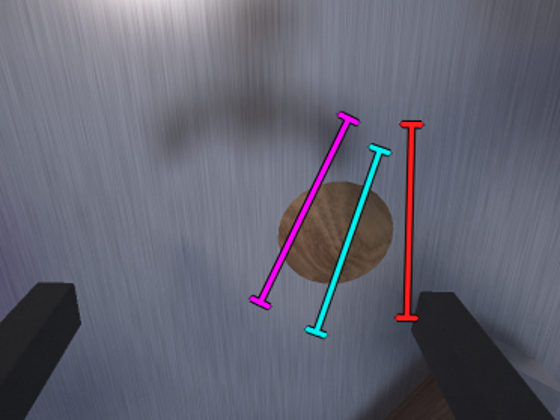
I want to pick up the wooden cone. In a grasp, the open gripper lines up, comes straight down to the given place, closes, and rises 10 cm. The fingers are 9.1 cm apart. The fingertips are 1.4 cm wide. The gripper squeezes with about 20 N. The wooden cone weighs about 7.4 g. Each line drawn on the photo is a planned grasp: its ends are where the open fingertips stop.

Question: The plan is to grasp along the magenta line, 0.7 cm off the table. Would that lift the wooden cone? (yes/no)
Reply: no
